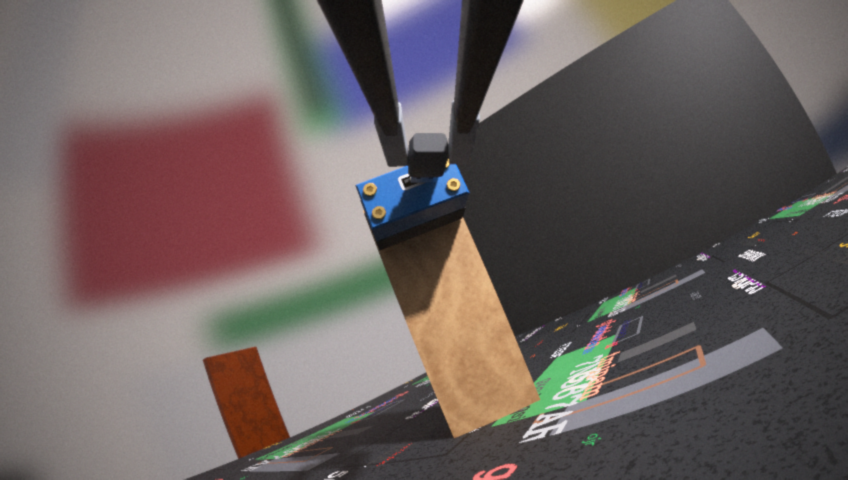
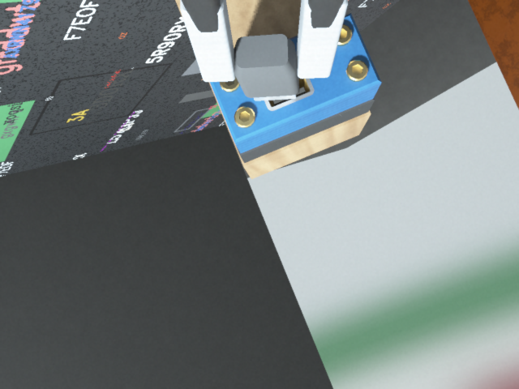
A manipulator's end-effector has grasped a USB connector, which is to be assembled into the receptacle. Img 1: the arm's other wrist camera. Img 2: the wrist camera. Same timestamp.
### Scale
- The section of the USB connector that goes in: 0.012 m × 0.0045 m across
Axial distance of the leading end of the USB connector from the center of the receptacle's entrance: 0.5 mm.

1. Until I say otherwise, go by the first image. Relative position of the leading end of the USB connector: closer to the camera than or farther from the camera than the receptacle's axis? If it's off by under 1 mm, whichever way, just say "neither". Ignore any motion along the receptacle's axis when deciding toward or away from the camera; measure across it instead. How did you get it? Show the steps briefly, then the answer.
The first image: tip at [423, 178], receptacle at [415, 178]
The second image: tip at [275, 92], receptacle at [287, 92]
Let g be the gap along the axis, d the offset away from the first image's camera, and s the offset to the right in the first image
s ≈ 3.7 mm
In the first image it looks 0.3 mm out along the axis: 0.39 g + 0.92 d - 0.02 s = 0.3
In the second image it looks 0.1 mm out along the axis: 0.25 g - 0.97 d + 0.03 s = 0.1
Solving: g = 0.6 mm, d = 0.2 mm
=> neither
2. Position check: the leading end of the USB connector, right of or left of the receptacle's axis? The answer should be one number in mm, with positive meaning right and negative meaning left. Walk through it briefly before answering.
Tip at [423, 178], receptacle at [415, 178]
Gap along the axis ≈ 0.5 mm
Pushed straight in, it lands at [423, 178]
Its miss has a component of 8.3 px right
Scale that way ≈ 2.26 px/mm
Offset = 8.3 / 2.26 = 3.7 mm
=> 3.7
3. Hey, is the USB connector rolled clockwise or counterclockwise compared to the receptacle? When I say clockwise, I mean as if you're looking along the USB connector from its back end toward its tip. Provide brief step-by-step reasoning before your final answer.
Across its tip, its midline runs from [410, 178] to [437, 178]
Matched to the receptacle, that would run from [411, 182] to [436, 173]
So it's rolled about 20° clockwise
=> clockwise
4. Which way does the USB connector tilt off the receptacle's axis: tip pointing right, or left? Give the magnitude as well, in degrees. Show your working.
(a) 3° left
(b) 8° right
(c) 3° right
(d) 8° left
Tip at [423, 178]
30 mm back along its center line: [429, 148]
If it were straight, that would be at [424, 146]
The difference has a component of 4.4 px right
At about 2.69 px/mm, that's 4.4 / 2.69 = 1.6 mm
Its back end leans asin(1.6 / 30) = 3° that way, so its tip points left
=> a
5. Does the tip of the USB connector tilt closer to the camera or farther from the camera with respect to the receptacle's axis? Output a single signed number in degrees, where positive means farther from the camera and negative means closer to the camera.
1
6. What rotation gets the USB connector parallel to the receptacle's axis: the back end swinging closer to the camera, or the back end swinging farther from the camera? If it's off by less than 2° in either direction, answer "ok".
ok
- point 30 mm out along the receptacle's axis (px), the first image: [414, 147]
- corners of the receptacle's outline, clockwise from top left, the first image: [400, 178], [426, 169], [430, 178], [404, 188]
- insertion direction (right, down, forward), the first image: [-0.01, 0.24, 0.97]
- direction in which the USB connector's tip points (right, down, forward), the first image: [-0.07, 0.22, 0.97]
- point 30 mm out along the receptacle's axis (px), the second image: [286, 60]
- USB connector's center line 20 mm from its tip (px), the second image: [268, 71]
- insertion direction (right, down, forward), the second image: [0.06, 0.09, 0.99]
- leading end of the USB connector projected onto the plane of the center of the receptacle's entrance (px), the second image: [275, 92]
